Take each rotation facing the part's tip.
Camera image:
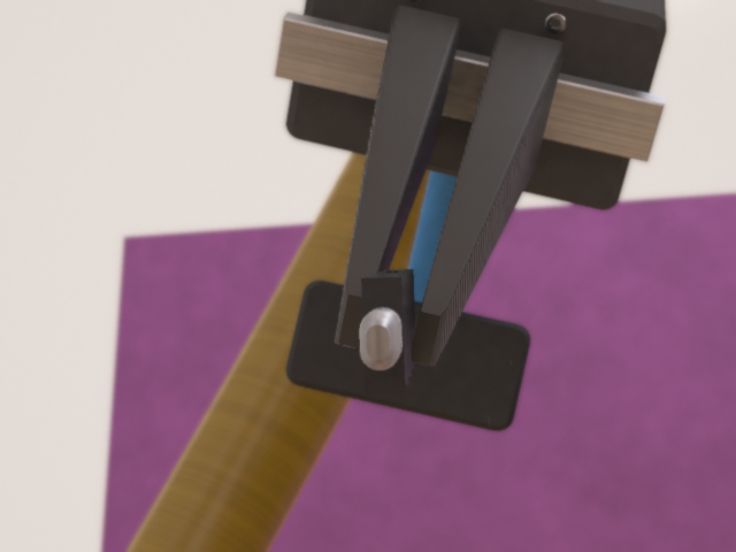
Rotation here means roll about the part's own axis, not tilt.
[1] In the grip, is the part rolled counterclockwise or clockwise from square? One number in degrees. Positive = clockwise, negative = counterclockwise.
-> -15
